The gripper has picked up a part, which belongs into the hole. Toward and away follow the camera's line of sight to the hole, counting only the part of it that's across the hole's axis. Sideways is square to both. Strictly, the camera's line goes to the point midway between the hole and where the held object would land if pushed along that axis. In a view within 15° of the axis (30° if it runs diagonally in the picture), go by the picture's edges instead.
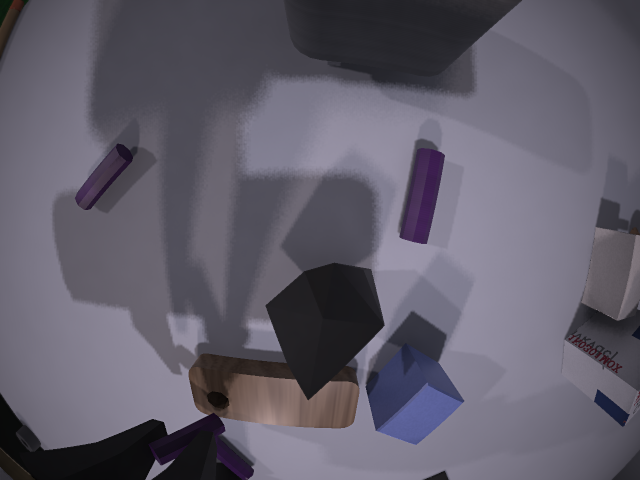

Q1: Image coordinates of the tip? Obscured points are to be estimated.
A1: (218, 422)
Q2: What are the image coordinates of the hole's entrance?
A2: (218, 400)
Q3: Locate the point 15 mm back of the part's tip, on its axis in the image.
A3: (184, 440)
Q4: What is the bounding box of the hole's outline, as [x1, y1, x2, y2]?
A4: [207, 391, 229, 408]
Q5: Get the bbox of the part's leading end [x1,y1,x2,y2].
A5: [210, 412, 225, 432]
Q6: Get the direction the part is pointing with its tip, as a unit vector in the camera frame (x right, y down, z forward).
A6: [0.56, -0.07, 0.83]
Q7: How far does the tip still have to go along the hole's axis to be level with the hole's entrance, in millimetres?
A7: 5 mm
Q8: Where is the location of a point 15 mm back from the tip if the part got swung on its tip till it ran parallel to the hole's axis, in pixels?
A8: (205, 452)
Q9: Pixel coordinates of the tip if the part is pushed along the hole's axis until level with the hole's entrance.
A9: (221, 414)
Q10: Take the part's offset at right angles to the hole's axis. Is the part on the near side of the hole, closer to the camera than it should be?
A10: No
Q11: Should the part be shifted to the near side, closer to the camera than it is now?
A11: Yes
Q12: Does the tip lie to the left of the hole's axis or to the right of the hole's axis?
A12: right
